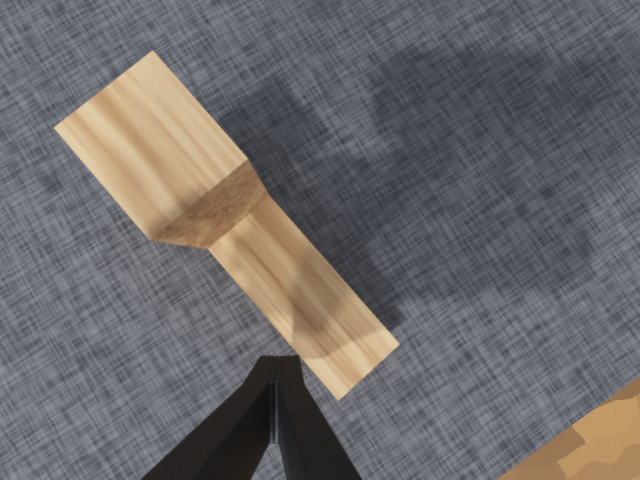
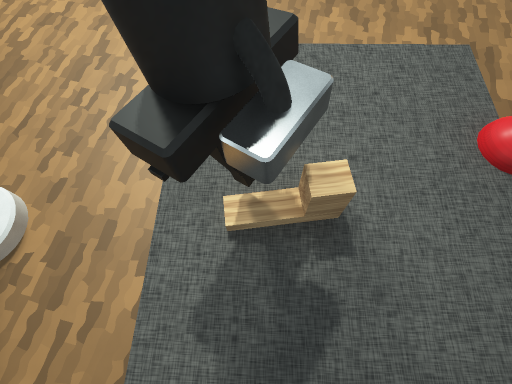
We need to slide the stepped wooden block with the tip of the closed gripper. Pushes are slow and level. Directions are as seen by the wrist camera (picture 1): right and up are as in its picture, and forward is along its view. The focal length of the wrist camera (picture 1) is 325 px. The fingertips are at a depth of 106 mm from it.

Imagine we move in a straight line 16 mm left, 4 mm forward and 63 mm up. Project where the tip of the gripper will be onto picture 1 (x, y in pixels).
(233, 189)

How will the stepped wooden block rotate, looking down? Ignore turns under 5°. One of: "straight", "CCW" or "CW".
straight

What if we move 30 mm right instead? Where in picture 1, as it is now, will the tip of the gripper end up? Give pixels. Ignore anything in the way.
(371, 381)
